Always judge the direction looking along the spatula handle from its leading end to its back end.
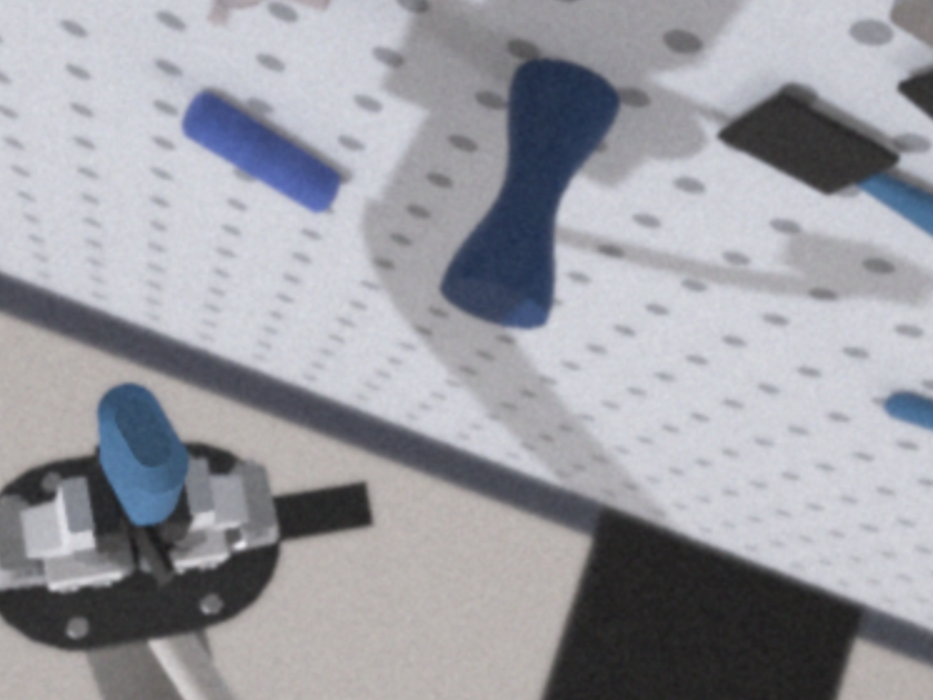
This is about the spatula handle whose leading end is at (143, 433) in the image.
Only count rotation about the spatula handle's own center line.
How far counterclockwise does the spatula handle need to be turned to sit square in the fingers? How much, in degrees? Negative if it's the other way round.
-20
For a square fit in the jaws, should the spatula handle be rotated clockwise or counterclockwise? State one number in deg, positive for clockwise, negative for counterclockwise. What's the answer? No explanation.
20
